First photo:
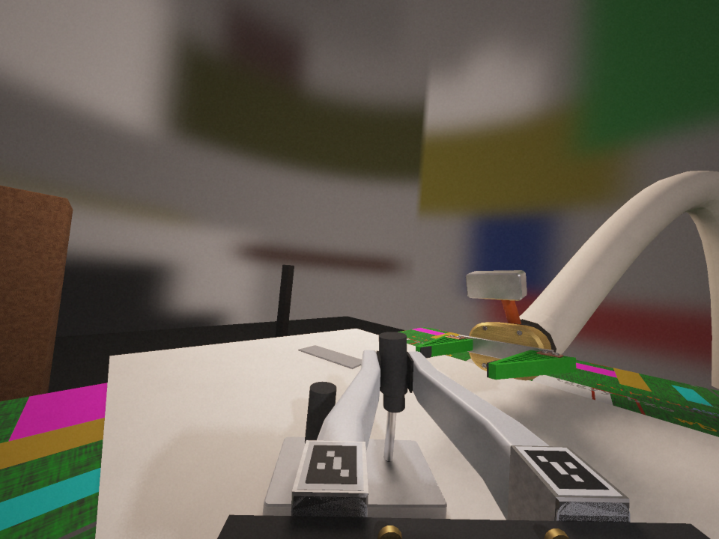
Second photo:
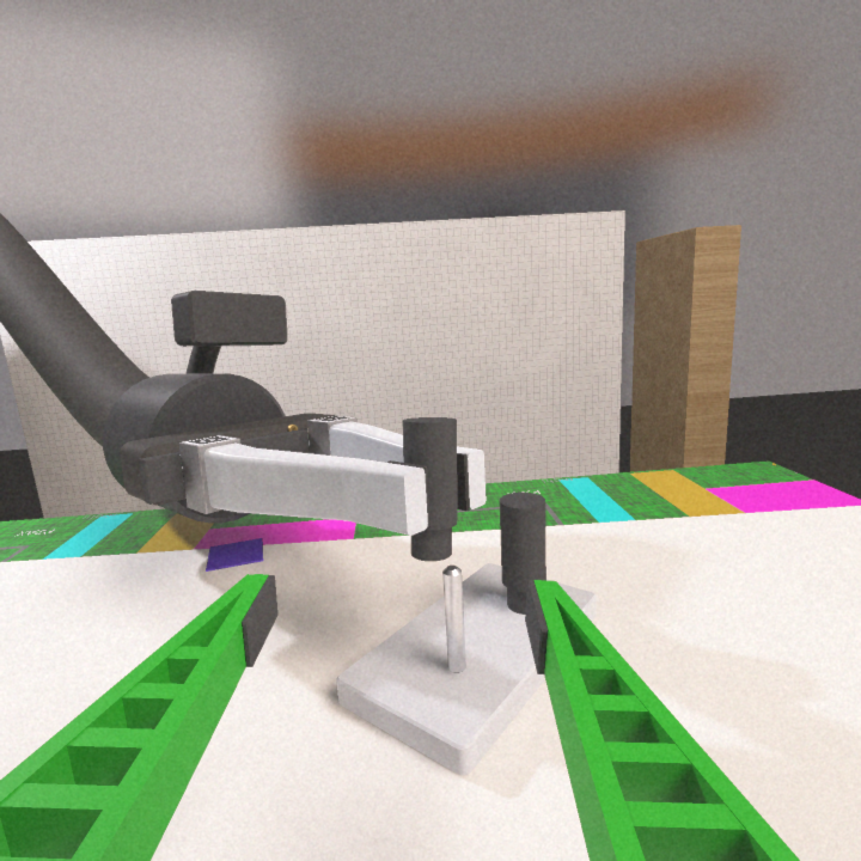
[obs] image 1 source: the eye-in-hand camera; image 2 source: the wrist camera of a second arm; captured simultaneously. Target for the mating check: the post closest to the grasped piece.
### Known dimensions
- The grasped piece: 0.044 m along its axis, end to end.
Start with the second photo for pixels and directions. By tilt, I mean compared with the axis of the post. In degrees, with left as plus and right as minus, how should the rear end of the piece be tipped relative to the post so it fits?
+3°

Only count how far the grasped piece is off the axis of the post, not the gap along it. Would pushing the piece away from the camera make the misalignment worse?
Yes

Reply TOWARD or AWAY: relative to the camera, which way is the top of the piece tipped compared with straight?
AWAY

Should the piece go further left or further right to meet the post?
right

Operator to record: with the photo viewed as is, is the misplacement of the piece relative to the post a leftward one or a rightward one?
Leftward
